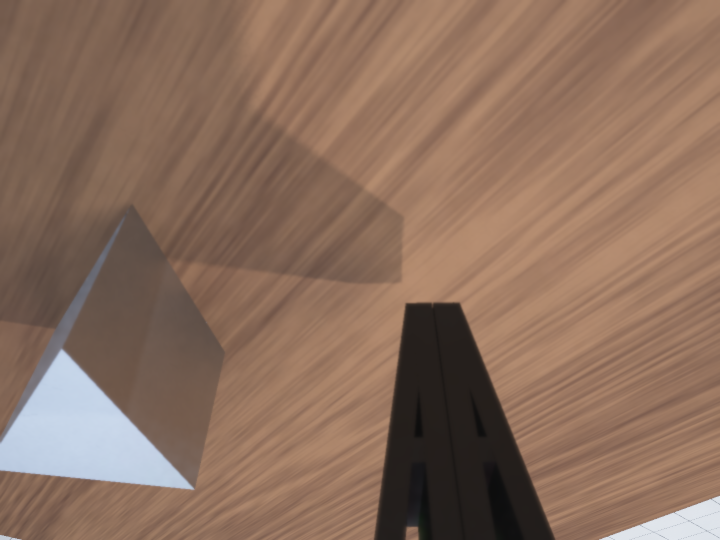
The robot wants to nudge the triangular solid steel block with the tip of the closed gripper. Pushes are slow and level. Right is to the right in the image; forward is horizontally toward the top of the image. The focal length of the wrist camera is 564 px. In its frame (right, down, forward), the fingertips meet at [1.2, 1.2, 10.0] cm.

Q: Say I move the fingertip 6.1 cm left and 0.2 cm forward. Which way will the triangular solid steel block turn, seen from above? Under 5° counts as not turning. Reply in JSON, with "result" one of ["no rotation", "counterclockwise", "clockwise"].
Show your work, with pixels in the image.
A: The push goes from [429, 334] to [82, 326].
In the image, it goes mostly left.
The center of mass is at [114, 365]. Projected to the push's height, it's at [112, 370].
The push's line passes above the center of mass.
Pushing left, above the center of mass, turns it counterclockwise.
Answer: {"result": "counterclockwise"}

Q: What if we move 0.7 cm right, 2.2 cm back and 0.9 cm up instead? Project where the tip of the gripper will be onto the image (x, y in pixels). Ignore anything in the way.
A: [462, 440]
